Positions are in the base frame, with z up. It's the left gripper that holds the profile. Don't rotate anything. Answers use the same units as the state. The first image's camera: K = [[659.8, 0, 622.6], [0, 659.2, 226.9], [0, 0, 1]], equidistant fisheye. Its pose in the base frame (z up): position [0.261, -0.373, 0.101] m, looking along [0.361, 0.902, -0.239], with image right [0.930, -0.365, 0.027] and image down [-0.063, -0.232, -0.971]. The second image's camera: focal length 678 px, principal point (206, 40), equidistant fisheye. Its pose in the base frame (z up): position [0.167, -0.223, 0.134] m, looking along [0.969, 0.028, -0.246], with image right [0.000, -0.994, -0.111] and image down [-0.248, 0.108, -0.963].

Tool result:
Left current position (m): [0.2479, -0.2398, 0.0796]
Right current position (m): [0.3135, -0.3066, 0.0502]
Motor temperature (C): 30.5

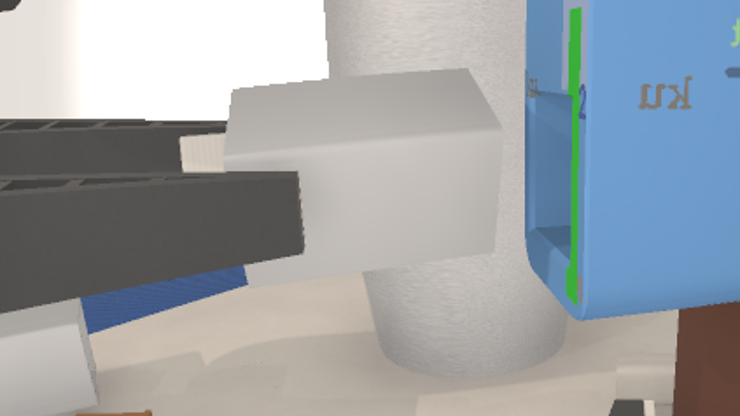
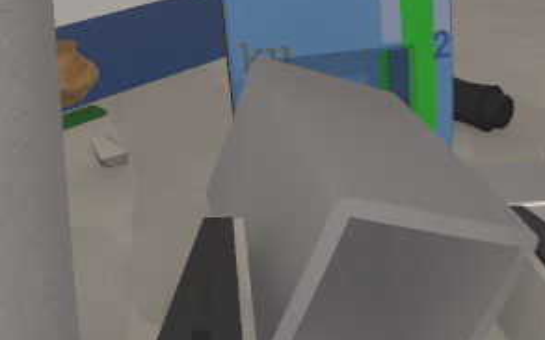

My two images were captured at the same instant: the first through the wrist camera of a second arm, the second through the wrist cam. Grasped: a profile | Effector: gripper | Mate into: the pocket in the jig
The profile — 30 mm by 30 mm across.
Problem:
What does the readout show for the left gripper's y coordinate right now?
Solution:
-0.2398
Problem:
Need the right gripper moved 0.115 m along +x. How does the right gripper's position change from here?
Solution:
[0.1150, 0.0000, 0.0000]
